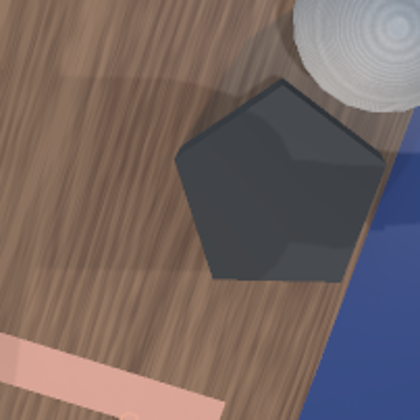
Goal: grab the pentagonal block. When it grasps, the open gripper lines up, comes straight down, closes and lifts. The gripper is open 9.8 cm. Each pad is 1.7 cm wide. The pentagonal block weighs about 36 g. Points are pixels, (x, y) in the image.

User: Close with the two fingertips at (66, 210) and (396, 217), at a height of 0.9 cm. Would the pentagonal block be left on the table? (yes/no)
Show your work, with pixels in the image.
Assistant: Way in: clear.
The fingers overlap it by 0.8 cm from their tips.
Width at the pads: 5.2 cm
Once gripped, the pads press on it about 20° from head-on.
Weight: about 36 g
Center of mass: (279, 188), 0.8 cm horizontally from the middle of where it's gripped
The pads can hold that.
Answer: no
